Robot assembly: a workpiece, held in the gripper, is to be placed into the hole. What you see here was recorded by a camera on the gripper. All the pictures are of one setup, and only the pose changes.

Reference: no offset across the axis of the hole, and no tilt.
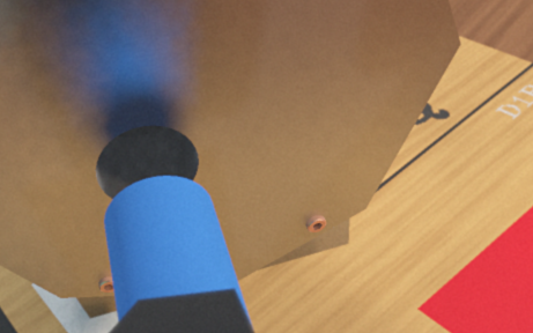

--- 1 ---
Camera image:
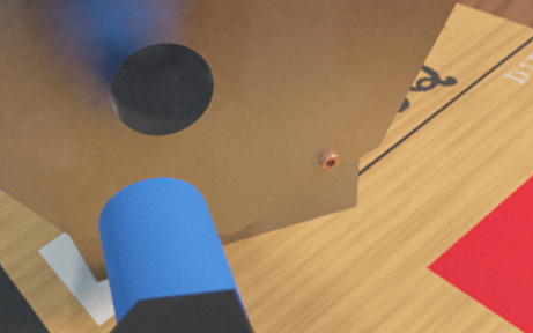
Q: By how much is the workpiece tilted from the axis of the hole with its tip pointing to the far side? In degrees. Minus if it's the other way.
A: 0
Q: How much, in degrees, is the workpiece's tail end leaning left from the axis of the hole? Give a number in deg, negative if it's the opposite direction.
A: -2
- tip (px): (153, 220)
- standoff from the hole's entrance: 22.0 mm
